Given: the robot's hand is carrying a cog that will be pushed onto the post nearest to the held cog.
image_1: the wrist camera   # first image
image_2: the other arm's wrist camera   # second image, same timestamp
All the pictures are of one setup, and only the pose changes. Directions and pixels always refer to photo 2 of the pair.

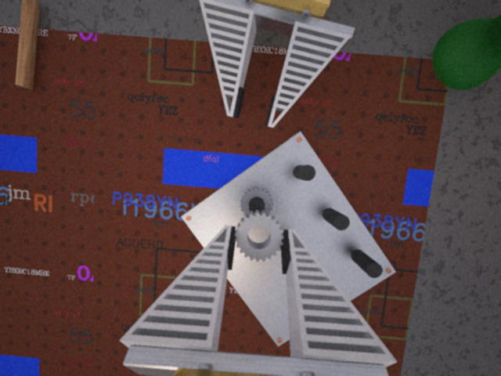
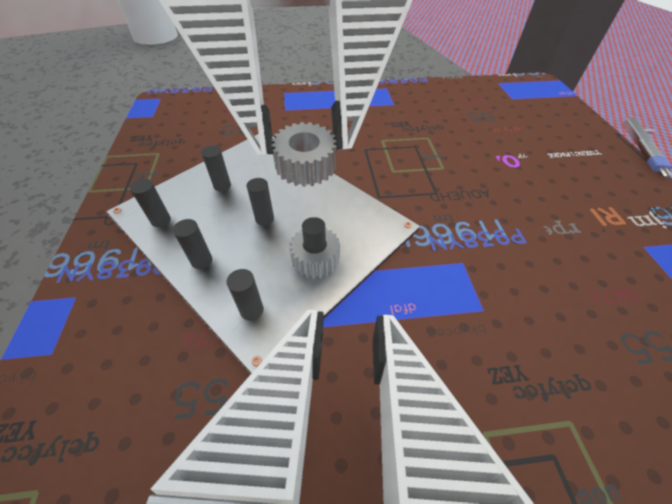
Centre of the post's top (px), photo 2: [313, 225]
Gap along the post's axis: 30.7 mm

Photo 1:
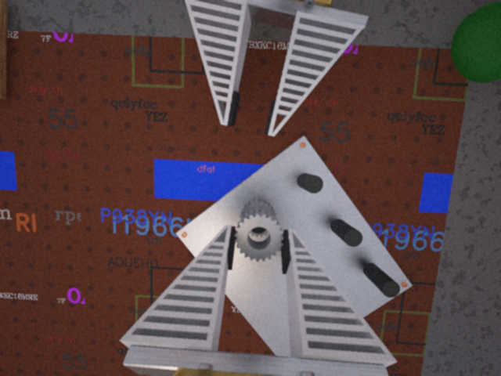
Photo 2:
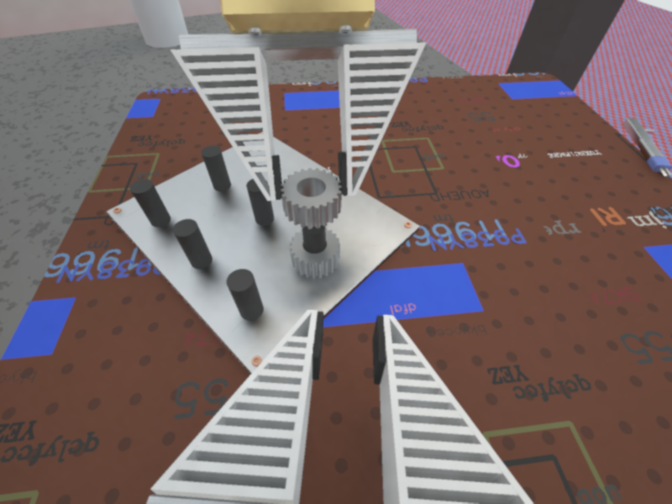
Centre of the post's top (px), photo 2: [313, 225]
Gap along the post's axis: 12.7 mm

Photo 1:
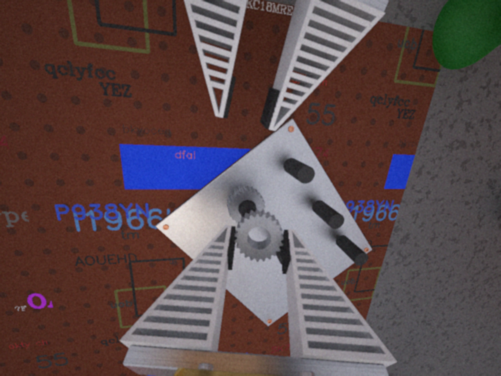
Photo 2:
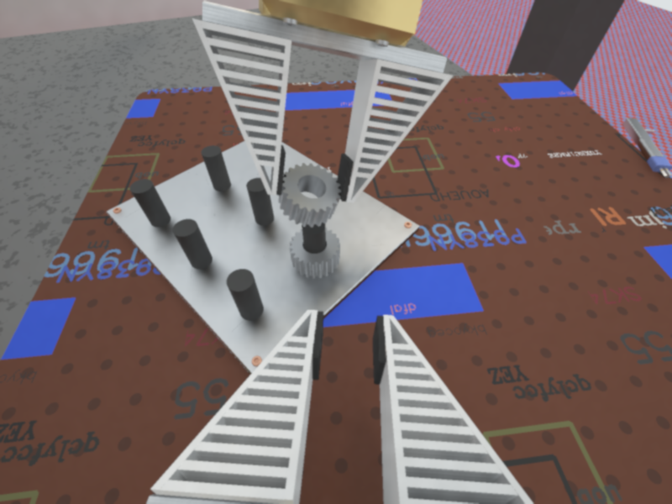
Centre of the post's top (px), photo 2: [313, 225]
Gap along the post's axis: 12.8 mm

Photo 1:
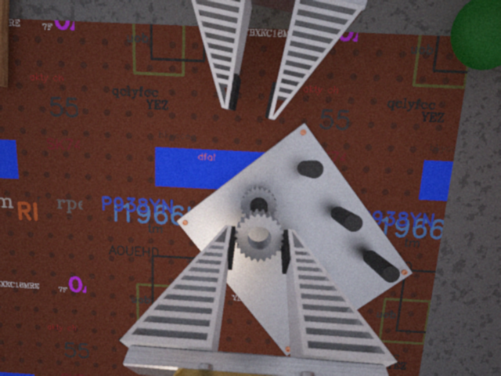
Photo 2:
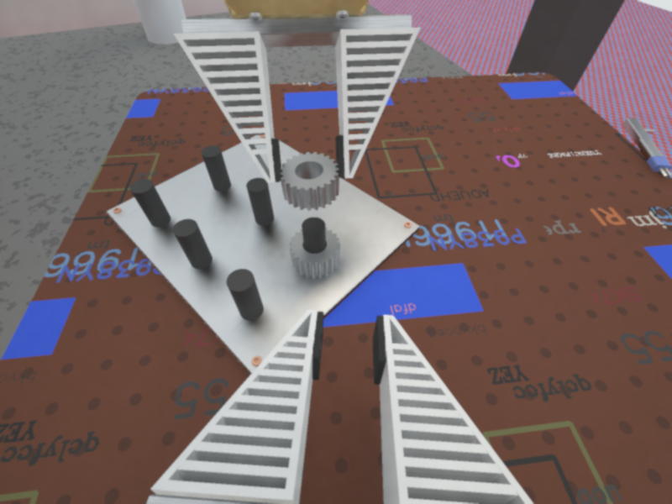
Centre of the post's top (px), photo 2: [313, 225]
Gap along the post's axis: 14.7 mm

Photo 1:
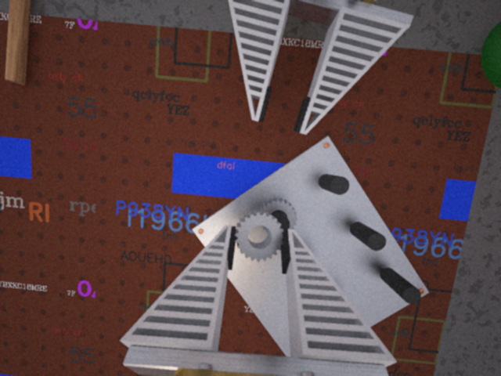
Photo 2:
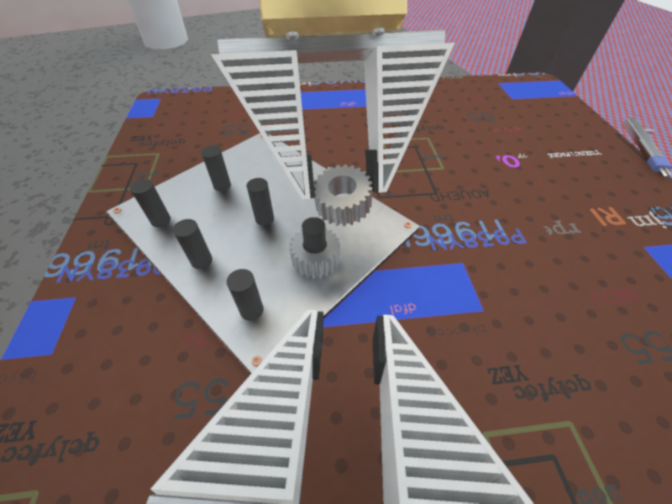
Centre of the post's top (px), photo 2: [313, 225]
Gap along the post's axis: 10.5 mm

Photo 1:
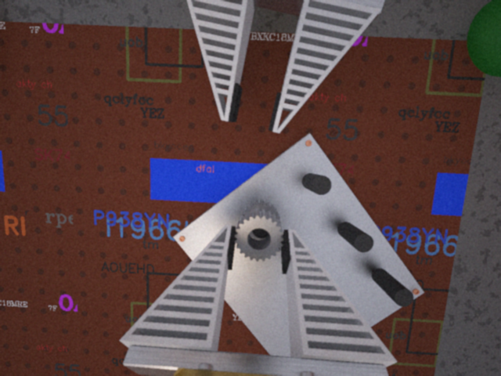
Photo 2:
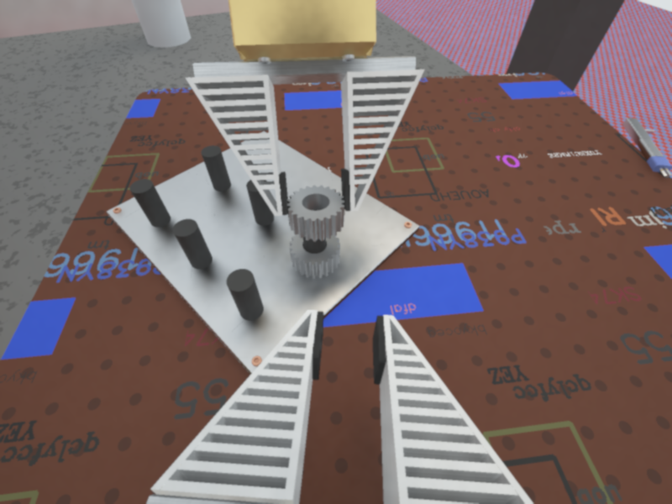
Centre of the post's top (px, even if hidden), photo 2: [313, 225]
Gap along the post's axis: 2.4 mm
